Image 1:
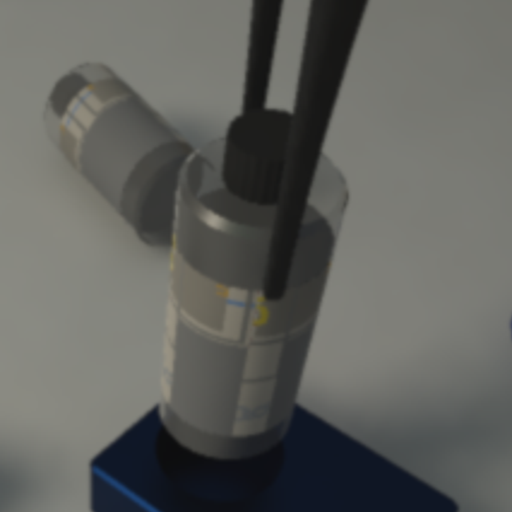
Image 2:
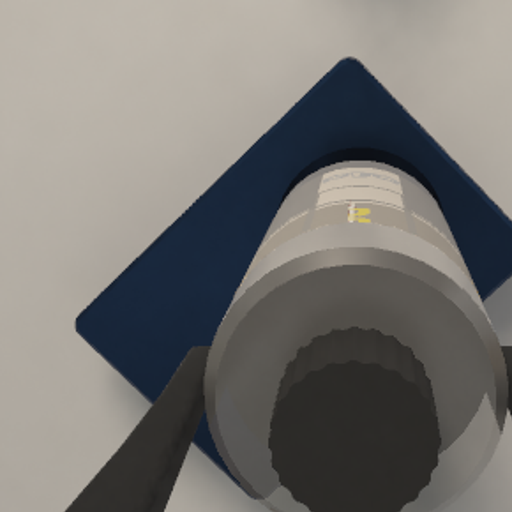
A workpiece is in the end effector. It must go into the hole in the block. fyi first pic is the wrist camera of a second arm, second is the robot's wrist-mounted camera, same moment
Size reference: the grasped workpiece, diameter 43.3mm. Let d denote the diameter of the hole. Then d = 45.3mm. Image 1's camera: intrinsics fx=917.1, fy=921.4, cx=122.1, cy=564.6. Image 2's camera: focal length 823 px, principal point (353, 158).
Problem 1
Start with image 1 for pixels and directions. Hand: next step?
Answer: It's lined up and straight, so guide it straight in.
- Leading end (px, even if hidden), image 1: (224, 411)
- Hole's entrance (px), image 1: (219, 449)
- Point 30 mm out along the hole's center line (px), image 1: (230, 387)
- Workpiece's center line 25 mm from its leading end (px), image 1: (234, 356)
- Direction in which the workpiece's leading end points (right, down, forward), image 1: [-0.02, 0.54, 0.84]
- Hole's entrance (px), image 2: (360, 231)
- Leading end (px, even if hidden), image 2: (359, 247)
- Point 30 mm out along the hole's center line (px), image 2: (361, 261)
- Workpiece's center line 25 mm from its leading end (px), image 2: (358, 276)
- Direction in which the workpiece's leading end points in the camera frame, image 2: [0.01, -0.14, 0.99]
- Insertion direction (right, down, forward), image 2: [0.00, -0.14, 0.99]
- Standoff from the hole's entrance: 19.2 mm
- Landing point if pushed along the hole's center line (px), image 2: (359, 229)
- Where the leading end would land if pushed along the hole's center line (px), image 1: (218, 450)
